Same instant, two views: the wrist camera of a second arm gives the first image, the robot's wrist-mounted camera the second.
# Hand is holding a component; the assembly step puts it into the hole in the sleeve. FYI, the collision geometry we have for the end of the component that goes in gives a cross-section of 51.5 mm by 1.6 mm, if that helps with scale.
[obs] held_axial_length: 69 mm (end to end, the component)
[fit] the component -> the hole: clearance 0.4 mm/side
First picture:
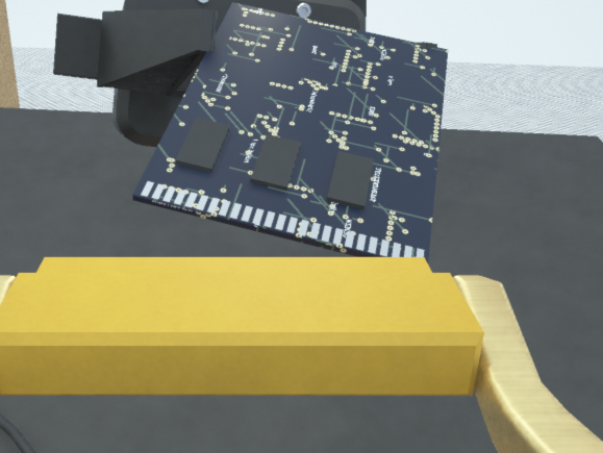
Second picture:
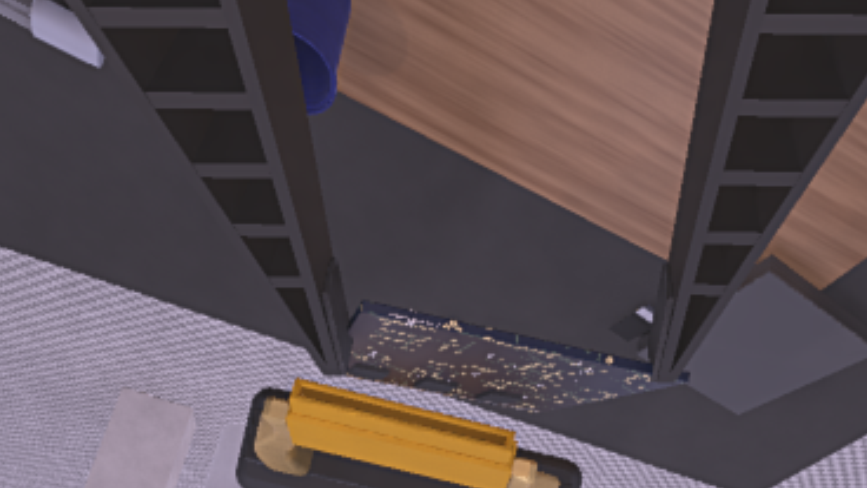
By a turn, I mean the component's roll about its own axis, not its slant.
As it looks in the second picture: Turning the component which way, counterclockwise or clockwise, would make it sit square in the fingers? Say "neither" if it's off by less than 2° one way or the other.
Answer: Counterclockwise
